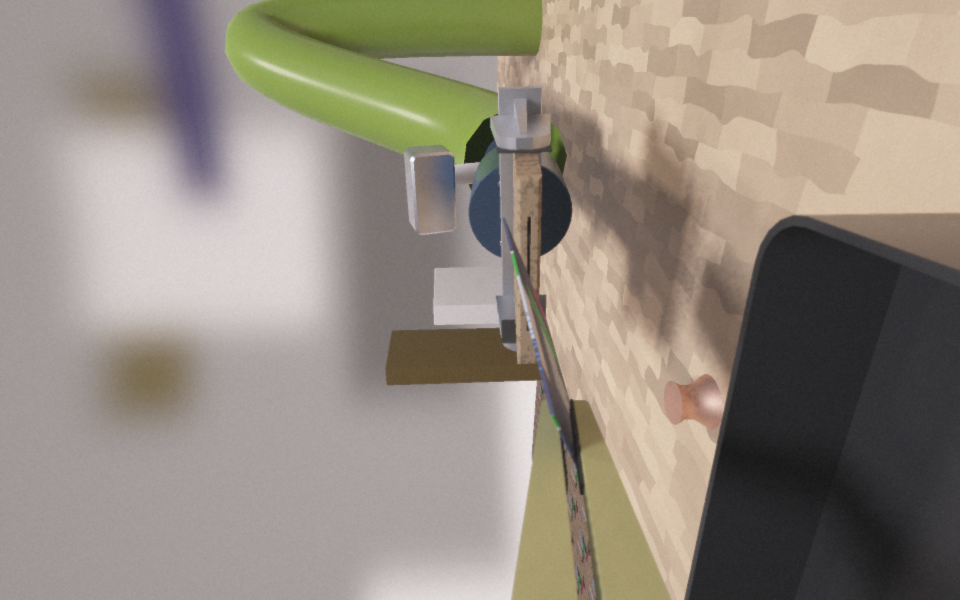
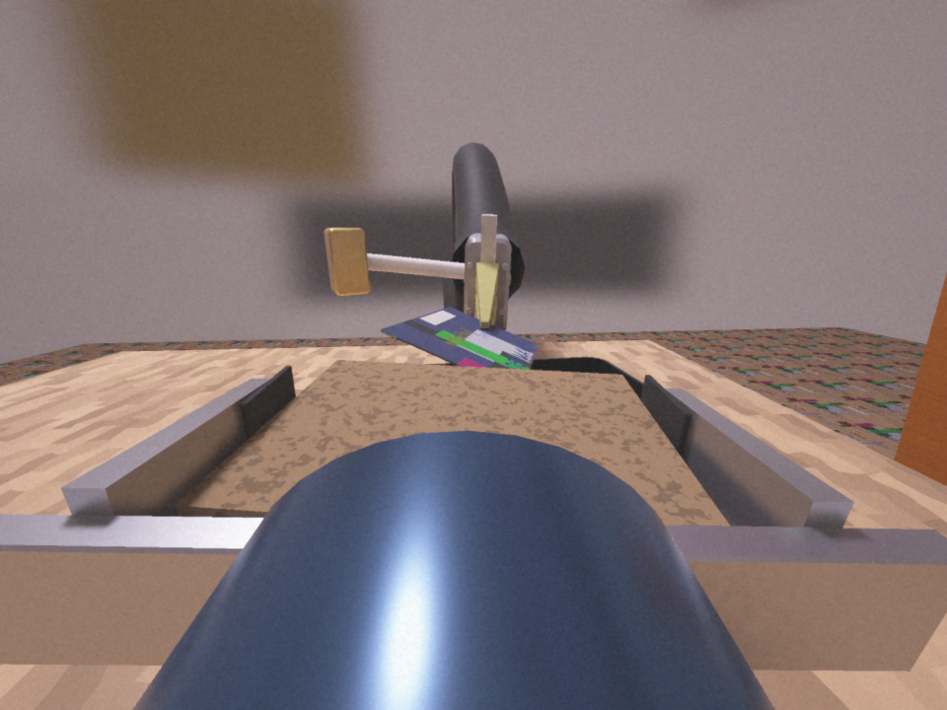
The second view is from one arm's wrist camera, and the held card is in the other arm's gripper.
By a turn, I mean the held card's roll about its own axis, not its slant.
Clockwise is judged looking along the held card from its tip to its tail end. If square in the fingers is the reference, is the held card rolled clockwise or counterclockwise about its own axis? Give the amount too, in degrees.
clockwise, 17.8°
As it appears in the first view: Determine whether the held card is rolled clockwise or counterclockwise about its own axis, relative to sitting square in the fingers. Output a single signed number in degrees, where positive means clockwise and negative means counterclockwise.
-17.8
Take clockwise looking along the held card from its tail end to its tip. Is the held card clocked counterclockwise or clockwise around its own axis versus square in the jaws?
counterclockwise
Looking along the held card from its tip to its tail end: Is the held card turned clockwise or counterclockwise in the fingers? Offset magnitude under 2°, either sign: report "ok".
clockwise
